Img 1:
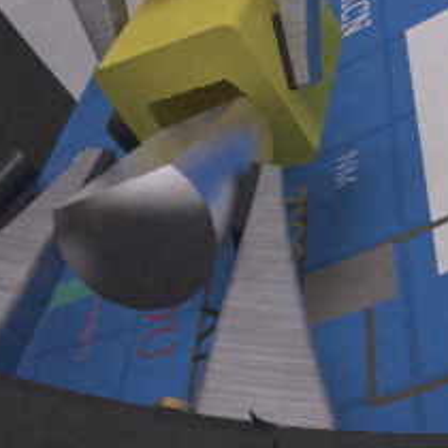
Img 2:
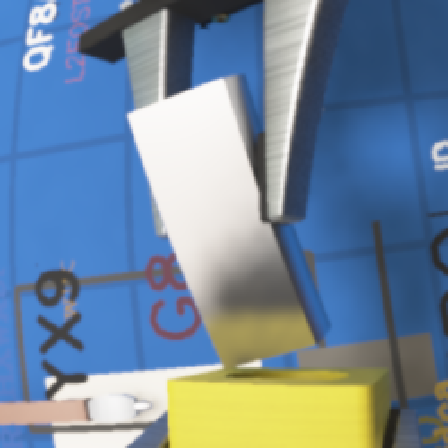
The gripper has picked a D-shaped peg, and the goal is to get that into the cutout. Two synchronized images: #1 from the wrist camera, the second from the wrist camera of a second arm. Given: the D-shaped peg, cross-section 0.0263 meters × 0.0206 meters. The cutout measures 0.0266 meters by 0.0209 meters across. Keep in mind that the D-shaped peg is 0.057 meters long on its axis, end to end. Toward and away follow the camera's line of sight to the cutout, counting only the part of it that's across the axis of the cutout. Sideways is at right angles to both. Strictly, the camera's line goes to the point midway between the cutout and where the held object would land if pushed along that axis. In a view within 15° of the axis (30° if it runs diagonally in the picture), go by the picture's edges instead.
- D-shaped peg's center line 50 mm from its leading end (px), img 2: (195, 125)
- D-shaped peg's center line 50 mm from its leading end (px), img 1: (144, 219)
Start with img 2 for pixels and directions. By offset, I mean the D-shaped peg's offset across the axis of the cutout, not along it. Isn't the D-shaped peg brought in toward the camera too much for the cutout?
No
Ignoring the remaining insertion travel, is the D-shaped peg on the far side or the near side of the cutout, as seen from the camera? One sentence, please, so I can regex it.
It is on the far side.
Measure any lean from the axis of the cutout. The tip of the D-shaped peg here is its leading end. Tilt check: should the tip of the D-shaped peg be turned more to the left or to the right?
left
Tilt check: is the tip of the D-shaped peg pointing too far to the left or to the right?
right
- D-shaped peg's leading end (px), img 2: (275, 342)
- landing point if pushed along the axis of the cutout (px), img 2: (276, 374)
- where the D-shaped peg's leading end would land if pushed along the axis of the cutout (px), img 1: (222, 123)
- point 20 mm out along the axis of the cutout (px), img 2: (286, 283)
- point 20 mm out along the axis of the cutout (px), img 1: (178, 177)
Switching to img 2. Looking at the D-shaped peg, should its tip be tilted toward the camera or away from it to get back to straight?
toward
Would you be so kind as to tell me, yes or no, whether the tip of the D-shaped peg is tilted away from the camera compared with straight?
Yes
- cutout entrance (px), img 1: (203, 117)
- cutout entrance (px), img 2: (288, 375)
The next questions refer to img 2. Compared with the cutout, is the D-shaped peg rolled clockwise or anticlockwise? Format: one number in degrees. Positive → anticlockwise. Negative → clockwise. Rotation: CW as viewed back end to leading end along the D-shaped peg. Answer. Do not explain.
1
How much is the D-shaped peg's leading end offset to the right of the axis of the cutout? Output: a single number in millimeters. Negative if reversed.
-2.6
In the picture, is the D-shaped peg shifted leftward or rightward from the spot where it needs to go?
It's shifted leftward.
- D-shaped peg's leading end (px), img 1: (215, 143)
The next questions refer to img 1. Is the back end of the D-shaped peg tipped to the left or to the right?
left
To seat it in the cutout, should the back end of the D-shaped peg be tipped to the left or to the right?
right
